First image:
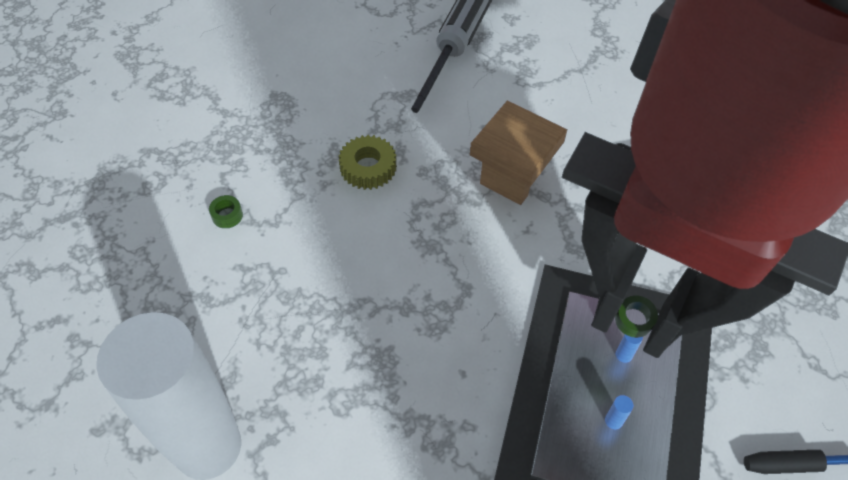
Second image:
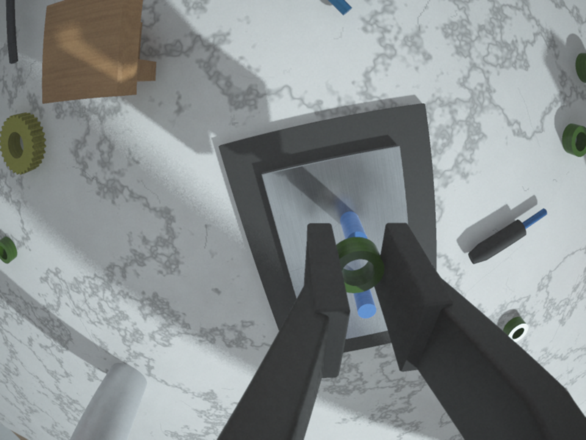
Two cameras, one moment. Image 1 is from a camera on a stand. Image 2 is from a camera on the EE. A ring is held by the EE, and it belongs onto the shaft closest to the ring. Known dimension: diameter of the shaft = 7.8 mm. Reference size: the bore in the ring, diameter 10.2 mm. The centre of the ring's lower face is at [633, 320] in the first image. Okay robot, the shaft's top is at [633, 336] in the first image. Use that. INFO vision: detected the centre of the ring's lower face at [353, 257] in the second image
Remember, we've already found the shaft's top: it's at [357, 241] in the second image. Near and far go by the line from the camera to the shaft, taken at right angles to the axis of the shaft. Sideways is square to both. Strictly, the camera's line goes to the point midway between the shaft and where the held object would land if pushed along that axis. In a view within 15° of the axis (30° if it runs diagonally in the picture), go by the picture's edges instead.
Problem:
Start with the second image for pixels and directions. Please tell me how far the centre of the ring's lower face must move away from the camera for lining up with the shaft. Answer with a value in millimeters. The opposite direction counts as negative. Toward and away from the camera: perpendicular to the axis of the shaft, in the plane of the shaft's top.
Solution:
1

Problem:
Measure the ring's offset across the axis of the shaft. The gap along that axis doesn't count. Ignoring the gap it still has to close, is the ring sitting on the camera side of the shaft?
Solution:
Yes

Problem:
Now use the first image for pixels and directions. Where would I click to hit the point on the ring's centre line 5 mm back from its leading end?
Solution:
[636, 315]

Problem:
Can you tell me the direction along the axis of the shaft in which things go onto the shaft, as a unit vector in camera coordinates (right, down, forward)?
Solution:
[-0.01, 0.56, 0.83]

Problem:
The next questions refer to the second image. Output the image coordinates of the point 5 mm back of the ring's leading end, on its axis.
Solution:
[356, 267]

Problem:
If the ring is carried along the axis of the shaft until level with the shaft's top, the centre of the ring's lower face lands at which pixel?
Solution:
[348, 241]

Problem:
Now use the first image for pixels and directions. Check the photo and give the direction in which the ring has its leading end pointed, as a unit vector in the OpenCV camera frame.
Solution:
[0.02, 0.47, 0.88]

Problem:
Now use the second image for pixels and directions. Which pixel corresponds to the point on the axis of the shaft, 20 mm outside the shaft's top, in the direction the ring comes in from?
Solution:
[367, 272]

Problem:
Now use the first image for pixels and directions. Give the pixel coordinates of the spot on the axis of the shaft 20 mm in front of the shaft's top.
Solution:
[645, 314]

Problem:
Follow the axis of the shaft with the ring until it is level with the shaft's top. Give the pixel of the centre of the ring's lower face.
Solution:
[627, 332]

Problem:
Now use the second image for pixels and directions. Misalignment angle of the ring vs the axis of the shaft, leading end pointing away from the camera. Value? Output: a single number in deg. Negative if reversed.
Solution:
-6

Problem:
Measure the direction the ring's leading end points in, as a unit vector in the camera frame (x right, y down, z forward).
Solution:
[-0.02, -0.49, 0.87]

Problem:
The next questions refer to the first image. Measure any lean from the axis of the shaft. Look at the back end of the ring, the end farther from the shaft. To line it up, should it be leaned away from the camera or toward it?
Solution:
Away

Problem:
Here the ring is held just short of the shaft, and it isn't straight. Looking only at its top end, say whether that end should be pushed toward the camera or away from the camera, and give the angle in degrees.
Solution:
Away from the camera, 6°
